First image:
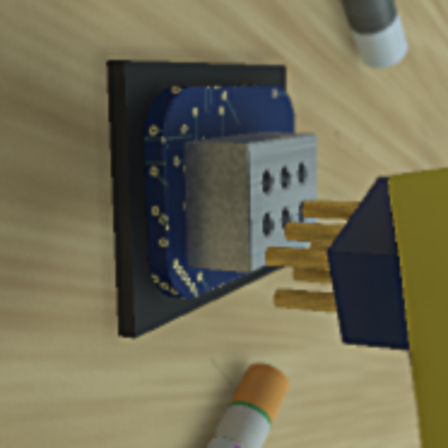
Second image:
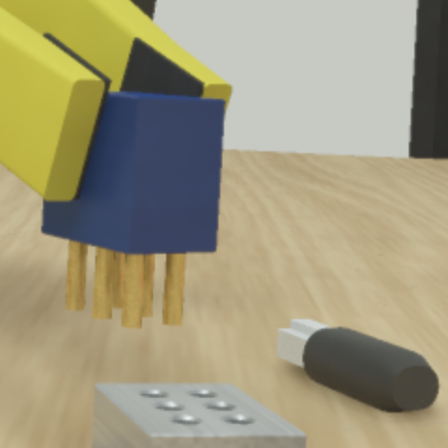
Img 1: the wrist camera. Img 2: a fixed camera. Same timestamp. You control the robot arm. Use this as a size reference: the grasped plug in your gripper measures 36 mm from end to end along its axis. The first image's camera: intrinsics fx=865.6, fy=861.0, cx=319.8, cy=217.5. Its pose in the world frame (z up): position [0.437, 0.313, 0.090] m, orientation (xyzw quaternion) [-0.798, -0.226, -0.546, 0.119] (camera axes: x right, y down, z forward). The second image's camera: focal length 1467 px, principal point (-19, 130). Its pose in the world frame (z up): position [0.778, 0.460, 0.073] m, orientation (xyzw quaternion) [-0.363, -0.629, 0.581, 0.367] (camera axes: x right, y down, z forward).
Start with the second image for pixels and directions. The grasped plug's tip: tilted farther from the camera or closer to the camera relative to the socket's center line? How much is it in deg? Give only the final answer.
0°

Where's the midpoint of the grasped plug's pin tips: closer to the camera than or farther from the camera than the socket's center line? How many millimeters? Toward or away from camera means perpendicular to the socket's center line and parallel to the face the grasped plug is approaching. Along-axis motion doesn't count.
16.9 mm farther

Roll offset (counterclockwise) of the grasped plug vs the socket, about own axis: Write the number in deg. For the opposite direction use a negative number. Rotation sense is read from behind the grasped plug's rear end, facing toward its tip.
20

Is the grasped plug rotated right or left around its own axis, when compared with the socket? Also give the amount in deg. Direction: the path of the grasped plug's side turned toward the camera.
20° right
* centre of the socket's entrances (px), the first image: (286, 197)
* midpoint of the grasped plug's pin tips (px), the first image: (292, 251)
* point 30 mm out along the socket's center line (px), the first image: (439, 205)
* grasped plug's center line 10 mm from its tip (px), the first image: (348, 255)
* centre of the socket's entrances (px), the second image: (194, 406)
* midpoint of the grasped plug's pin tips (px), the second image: (122, 316)
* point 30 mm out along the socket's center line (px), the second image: (204, 208)
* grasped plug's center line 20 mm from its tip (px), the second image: (129, 194)
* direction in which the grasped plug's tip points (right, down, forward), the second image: [-0.05, 1.00, 0.05]
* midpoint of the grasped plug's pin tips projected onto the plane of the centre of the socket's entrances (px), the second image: (119, 376)
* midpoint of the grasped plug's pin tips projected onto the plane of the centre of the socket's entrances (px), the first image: (239, 247)
